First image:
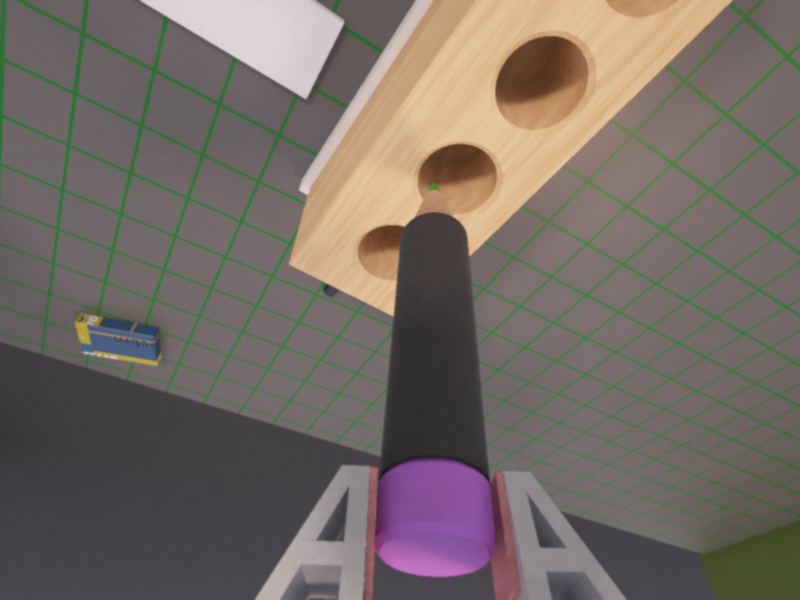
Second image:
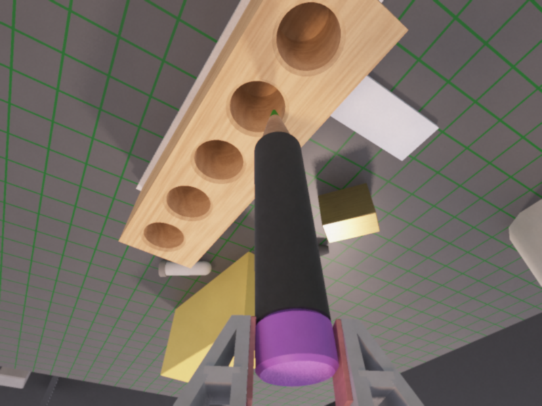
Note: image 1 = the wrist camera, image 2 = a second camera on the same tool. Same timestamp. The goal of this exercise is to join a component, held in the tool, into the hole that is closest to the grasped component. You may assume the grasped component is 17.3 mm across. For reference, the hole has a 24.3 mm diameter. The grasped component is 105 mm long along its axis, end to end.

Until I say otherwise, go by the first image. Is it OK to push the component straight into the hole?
No. Tilt the component's back end 2.1° right and 2.1° away from the camera, pivoting on its leading end. Shift the component 7.1 mm right. Then slide it straight in.
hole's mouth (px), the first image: (457, 183)
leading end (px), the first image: (434, 185)
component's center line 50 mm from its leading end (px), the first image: (434, 294)
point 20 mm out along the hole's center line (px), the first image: (463, 221)
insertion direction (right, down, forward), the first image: [0.01, -0.69, 0.73]
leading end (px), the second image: (274, 111)
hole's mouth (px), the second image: (257, 109)
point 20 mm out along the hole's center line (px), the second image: (255, 134)
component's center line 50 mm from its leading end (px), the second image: (281, 190)
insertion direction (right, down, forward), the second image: [0.00, -0.69, 0.73]
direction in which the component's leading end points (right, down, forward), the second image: [-0.04, -0.71, 0.71]
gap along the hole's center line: 1.2 mm
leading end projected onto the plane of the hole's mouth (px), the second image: (274, 109)
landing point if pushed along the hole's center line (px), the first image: (433, 183)
